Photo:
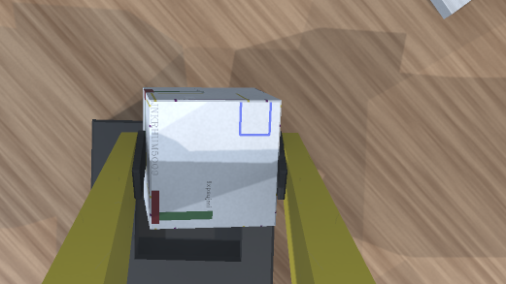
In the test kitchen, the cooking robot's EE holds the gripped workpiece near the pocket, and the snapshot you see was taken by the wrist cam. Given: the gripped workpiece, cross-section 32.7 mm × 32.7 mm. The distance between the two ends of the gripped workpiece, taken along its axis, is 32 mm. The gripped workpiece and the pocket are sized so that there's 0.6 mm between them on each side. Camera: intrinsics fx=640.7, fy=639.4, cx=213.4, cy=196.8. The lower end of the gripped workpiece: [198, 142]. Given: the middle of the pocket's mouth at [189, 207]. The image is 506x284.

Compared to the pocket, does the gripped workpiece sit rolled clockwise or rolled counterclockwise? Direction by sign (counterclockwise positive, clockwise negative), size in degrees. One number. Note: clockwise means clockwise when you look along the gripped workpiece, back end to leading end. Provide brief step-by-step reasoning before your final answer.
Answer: Across its leading end, its midline runs from [144, 142] to [250, 142]
Matched to the pocket, that would run from [144, 141] to [250, 143]
So it's rolled about 1° counterclockwise
So: 1

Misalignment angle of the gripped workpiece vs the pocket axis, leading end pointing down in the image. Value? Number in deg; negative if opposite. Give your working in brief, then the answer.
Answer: Leading end at [198, 142]
30 mm back along its center line: [213, 163]
If it were straight, that would be at [196, 137]
The difference has a component of 25.9 px down in the image
At about 3.96 px/mm, that's 25.9 / 3.96 = 6.5 mm
Its back end leans asin(6.5 / 30) = 13° that way, so its leading end points up in the image
So: -13

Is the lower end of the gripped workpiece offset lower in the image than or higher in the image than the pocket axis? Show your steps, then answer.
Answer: Leading end at [198, 142], pocket at [189, 207]
Gap along the axis ≈ 9.5 mm
Pushed straight in, it lands at [198, 143]
Its miss has a component of 63.3 px up in the image
Scale that way ≈ 3.18 px/mm
Offset = 63.3 / 3.18 = 19.9 mm
So: Higher

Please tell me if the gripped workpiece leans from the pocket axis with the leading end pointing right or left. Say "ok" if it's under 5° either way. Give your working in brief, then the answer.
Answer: Leading end at [198, 142]
30 mm back along its center line: [213, 163]
If it were straight, that would be at [196, 137]
The difference has a component of 17.5 px right
At about 3.96 px/mm, that's 17.5 / 3.96 = 4.4 mm
Its back end leans asin(4.4 / 30) = 8° that way, so its leading end points left
So: Left

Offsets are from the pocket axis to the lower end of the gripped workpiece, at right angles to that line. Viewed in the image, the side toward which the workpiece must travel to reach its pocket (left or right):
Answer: Left
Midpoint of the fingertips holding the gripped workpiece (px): [209, 144]
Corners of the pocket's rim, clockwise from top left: [136, 151], [244, 154], [241, 261], [134, 259]
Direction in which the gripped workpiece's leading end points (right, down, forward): [-0.15, -0.26, 0.95]
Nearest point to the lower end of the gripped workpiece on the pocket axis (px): [188, 209]
